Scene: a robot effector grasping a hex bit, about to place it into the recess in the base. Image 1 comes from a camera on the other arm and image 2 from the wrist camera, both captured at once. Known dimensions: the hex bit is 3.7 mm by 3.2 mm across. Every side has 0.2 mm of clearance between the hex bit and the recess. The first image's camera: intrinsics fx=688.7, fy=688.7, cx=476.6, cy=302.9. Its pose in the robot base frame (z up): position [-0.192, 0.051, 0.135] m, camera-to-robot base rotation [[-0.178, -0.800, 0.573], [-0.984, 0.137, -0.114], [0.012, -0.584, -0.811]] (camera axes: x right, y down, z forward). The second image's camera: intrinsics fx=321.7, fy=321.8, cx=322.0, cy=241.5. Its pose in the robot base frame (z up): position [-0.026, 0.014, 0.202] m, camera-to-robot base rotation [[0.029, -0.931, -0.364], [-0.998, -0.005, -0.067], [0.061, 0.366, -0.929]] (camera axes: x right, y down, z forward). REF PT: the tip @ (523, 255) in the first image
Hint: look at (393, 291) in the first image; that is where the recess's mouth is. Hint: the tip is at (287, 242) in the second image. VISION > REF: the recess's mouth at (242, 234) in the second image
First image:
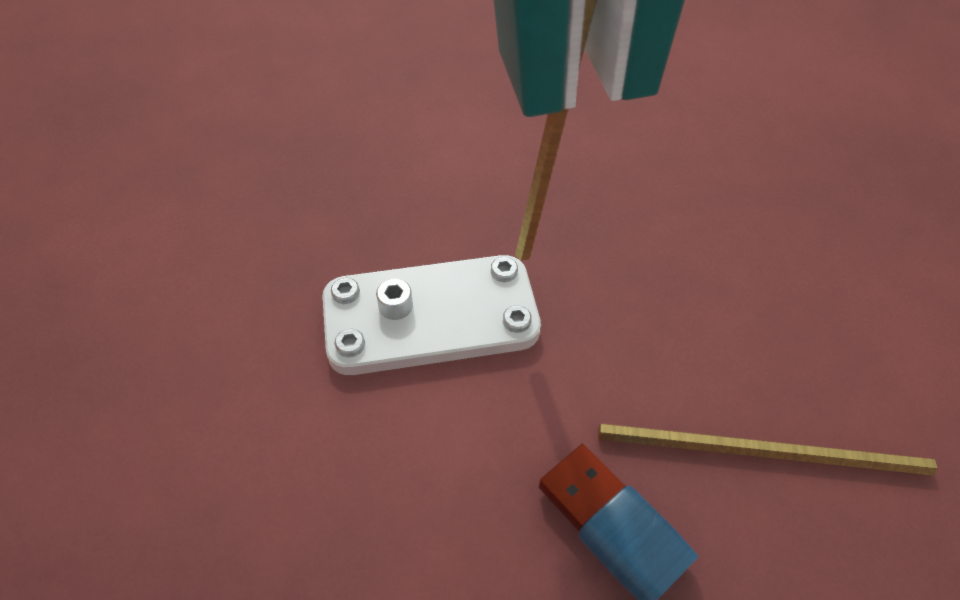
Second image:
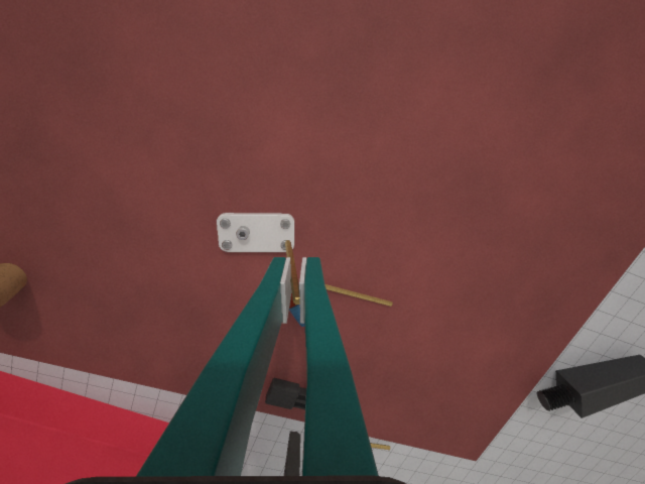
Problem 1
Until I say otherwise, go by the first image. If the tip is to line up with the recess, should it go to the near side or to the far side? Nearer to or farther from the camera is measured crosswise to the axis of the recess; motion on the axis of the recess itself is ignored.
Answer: Near side
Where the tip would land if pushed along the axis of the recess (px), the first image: (520, 279)
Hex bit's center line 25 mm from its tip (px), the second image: (290, 258)
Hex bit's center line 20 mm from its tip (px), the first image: (539, 188)
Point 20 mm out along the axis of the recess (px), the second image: (236, 246)
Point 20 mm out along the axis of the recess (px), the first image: (385, 232)
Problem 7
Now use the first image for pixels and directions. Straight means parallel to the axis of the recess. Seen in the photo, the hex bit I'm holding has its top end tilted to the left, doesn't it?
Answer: No
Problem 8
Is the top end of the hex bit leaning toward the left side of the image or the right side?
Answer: Right side
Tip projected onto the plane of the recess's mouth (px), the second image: (288, 237)
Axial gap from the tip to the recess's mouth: 9 mm
